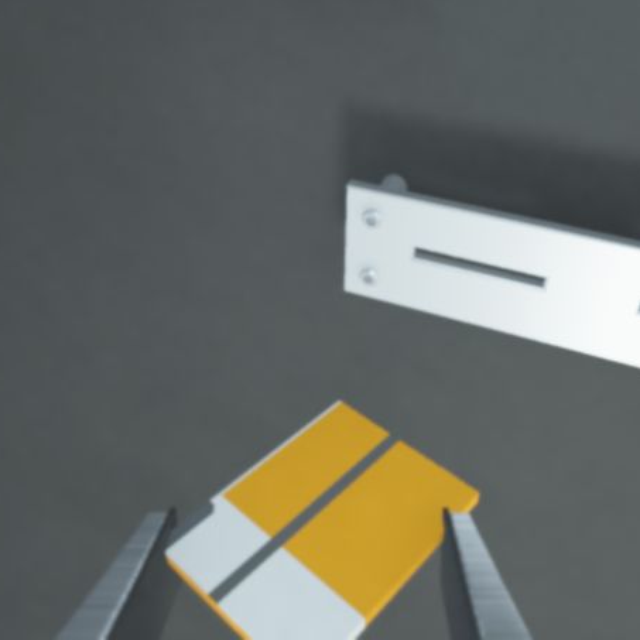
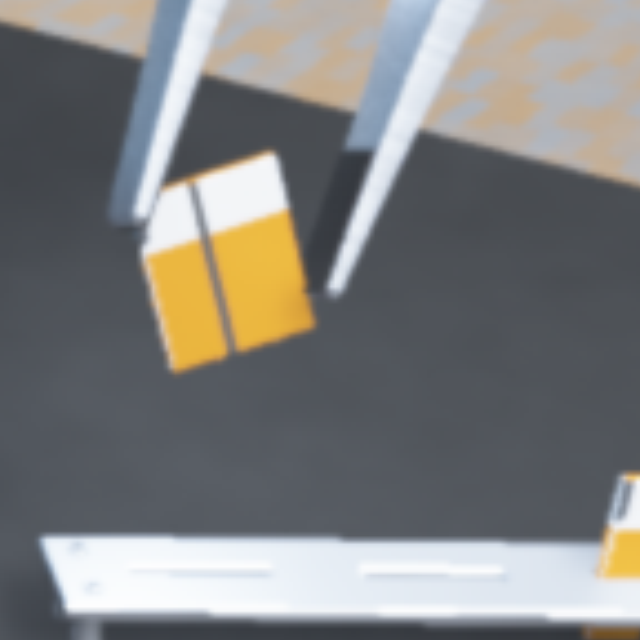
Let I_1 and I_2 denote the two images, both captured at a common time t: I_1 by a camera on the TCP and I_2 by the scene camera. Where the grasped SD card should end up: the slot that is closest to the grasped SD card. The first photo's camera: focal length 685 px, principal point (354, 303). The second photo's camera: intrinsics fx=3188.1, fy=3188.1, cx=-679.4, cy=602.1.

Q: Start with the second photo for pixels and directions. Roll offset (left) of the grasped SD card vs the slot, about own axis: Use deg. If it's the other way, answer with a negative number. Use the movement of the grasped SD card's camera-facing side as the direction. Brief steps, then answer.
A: Across its leading end, its midline runs from (171, 370) to (312, 324)
Matched to the slot, that would run from (171, 369) to (313, 325)
So it's rolled about 1° right
=> -1
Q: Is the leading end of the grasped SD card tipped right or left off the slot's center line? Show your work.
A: Leading end at (241, 347)
30 mm back along its center line: (203, 188)
If it were straight, that would be at (272, 181)
The difference has a component of 66.3 px left
At about 6.36 px/mm, that's 66.3 / 6.36 = 10.4 mm
Its tail end leans asin(10.4 / 30) = 20° that way, so its leading end points right
=> Right
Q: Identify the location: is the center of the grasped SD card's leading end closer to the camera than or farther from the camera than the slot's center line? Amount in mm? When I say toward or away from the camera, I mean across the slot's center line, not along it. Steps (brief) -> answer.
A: The second photo: leading end at (241, 347), slot at (200, 569)
The first photo: leading end at (404, 448), slot at (476, 268)
Let g be the gap along the axis, d the offset away from the second photo's camera, and s the offset to the right in the second photo
s ≈ 0.3 mm
In the second photo it looks 37.6 mm out along the axis: 0.88 g + 0.48 d = 37.6
In the first photo it looks 26.4 mm out along the axis: 0.59 g - 0.8 d + 0.12 s = 26.4
Solving: g = 43.3 mm, d = -1.0 mm
=> Closer, 1.0 mm
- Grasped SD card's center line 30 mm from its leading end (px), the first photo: (237, 601)
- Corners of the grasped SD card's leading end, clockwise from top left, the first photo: (340, 400), (479, 491), (477, 502), (339, 410)
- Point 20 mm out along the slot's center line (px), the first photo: (449, 337)
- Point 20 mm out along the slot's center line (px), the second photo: (218, 468)
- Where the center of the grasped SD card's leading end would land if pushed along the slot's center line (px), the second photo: (201, 572)
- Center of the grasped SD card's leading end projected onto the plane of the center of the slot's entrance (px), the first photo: (475, 273)
